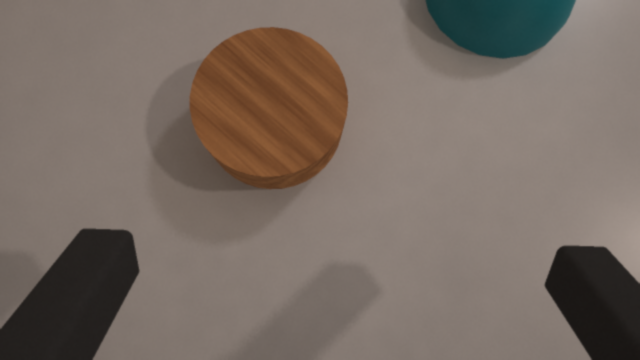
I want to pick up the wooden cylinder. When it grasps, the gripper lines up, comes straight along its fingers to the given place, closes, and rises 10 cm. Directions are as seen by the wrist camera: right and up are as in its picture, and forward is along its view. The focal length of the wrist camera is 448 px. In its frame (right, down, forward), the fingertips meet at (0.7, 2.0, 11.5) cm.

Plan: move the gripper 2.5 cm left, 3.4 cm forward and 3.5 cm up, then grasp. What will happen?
It slips out as the fingers close.

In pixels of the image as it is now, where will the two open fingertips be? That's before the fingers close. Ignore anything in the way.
(102, 128) and (423, 141)

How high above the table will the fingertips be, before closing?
2.8 cm

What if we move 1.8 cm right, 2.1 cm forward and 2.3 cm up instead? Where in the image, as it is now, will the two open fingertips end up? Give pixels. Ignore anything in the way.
(225, 163) and (573, 177)
